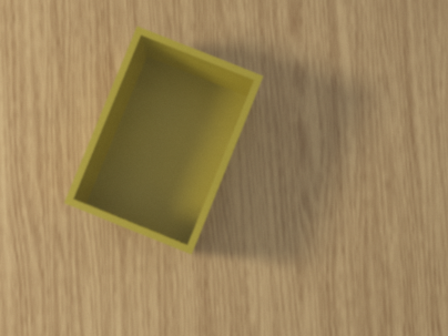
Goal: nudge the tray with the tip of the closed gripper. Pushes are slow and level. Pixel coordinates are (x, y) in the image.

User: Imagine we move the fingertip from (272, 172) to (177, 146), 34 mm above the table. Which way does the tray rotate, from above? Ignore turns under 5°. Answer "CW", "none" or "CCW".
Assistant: none
